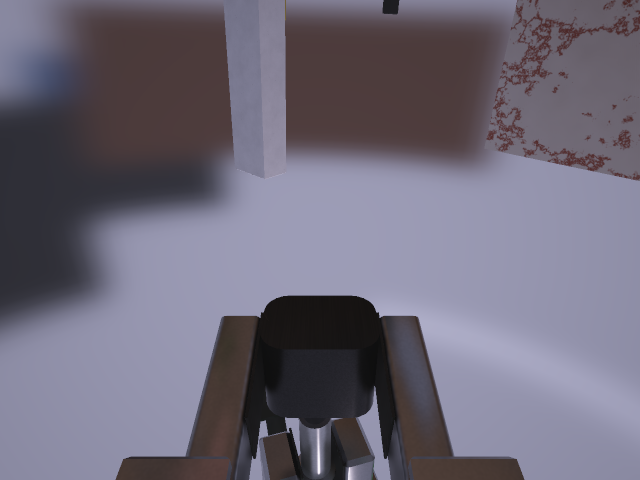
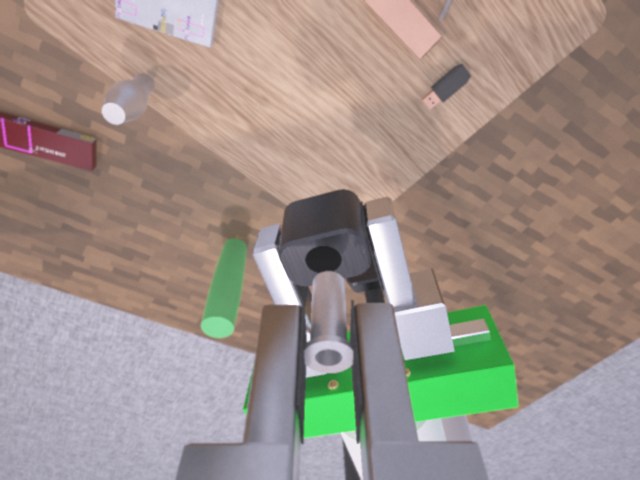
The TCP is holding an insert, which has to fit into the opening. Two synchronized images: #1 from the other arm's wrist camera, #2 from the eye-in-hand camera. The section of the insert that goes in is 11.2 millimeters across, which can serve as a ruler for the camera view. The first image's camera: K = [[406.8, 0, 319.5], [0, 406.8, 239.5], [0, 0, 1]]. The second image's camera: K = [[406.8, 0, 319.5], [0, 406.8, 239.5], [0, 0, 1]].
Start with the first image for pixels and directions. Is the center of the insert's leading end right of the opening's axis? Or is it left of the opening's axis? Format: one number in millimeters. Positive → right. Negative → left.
-2

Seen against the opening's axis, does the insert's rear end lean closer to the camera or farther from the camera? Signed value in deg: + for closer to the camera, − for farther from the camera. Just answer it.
0
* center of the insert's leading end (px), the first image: x=314, y=414
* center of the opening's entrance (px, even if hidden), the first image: x=320, y=387
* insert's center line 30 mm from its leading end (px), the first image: x=315, y=467
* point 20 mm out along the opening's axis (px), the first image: x=320, y=427
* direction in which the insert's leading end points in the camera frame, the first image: [-0.01, -0.87, -0.49]
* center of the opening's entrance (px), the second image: x=323, y=260
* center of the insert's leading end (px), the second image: x=328, y=283
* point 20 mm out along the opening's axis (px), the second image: x=323, y=298
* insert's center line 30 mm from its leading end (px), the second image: x=328, y=355
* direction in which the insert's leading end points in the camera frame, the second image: [0.02, -0.61, 0.79]
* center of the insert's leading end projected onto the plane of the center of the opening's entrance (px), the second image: x=328, y=258
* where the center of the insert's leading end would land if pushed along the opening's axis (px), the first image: x=314, y=386
